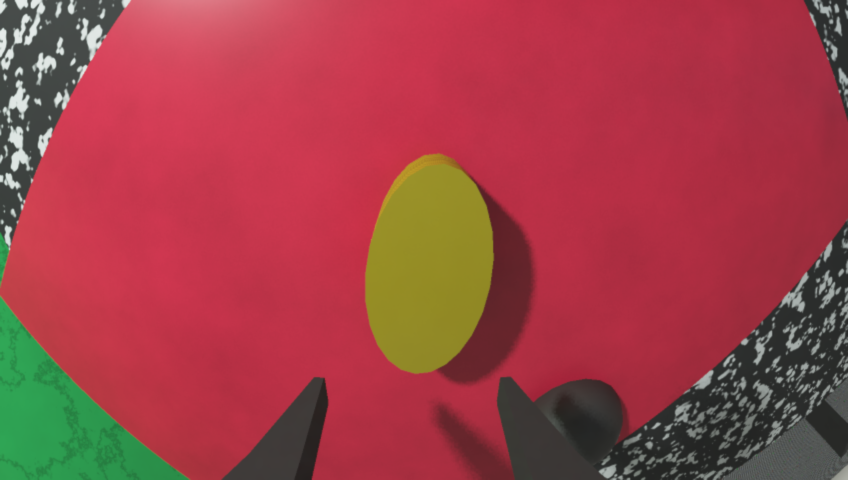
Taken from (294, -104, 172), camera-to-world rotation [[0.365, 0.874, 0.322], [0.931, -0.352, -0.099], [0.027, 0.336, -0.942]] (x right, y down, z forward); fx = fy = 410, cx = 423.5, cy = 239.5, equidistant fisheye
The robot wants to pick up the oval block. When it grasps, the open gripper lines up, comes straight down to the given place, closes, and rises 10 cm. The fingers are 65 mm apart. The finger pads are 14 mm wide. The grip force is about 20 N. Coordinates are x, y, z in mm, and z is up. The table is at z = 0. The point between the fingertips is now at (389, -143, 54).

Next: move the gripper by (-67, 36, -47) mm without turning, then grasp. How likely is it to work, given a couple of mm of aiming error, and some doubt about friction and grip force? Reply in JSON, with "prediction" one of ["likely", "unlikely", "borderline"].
{"prediction": "borderline"}
